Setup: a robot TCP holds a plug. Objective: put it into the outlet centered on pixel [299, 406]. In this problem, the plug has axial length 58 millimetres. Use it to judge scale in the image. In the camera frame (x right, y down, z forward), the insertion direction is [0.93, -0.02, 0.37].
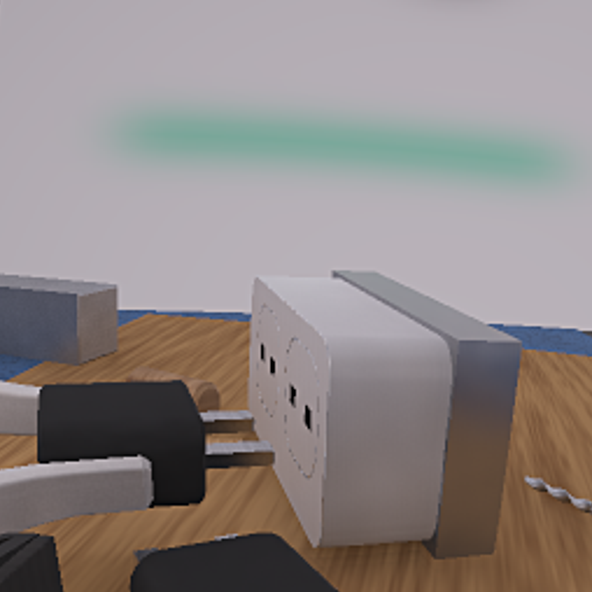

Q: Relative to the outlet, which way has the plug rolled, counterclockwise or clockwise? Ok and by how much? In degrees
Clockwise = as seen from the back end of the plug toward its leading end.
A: Clockwise, 3°
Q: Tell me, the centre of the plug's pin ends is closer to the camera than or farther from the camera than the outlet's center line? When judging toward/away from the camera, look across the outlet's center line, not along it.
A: Closer
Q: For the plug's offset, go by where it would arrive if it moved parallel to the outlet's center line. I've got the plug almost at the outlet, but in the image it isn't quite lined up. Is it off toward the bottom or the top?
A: bottom
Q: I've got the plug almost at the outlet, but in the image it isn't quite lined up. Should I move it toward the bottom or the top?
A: top
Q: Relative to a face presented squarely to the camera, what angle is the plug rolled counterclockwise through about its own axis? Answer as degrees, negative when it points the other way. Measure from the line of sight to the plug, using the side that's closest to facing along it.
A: -23
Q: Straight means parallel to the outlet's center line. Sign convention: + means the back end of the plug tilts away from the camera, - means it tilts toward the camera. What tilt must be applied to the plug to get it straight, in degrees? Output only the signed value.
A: +5
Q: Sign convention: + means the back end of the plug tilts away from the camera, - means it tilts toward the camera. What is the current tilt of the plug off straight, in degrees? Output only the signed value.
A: -5
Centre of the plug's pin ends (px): (261, 436)
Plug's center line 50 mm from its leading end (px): (72, 445)
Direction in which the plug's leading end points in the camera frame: [0.89, -0.04, 0.45]
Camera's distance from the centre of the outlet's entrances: 23.5 cm
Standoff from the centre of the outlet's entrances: 15.7 mm
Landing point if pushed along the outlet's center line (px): (319, 434)
